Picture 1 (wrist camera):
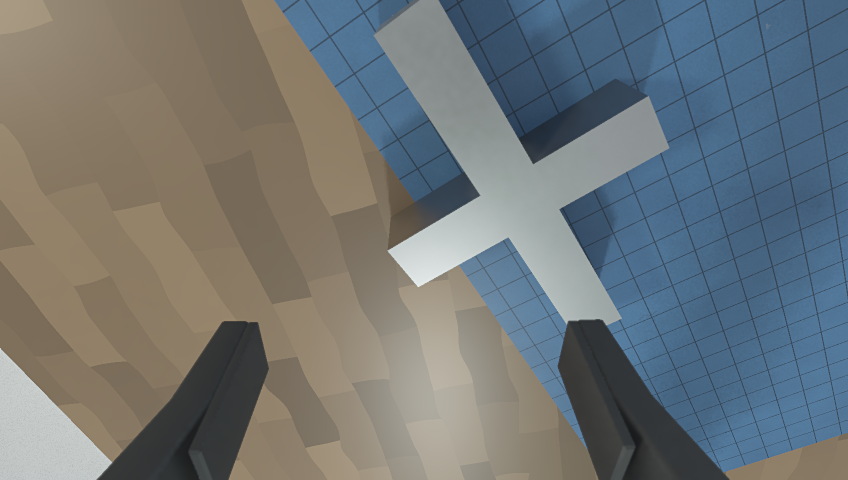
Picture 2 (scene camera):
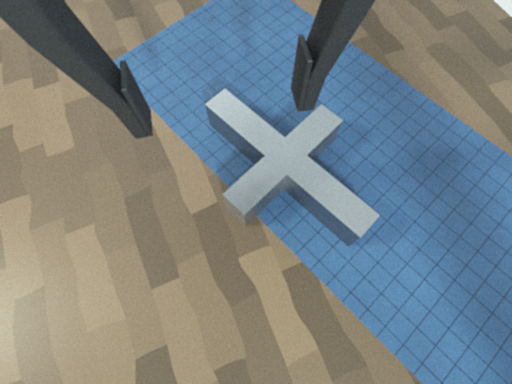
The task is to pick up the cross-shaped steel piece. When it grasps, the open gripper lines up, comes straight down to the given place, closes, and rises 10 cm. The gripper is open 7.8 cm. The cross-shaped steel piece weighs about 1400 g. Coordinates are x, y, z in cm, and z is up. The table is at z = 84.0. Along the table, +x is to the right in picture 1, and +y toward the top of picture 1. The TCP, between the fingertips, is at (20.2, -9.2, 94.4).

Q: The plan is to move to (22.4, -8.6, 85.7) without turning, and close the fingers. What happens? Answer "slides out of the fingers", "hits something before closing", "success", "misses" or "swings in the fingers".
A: hits something before closing

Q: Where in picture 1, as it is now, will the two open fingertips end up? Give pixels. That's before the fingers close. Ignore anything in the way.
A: (372, 186) and (556, 186)

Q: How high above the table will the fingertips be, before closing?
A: 1.7 cm
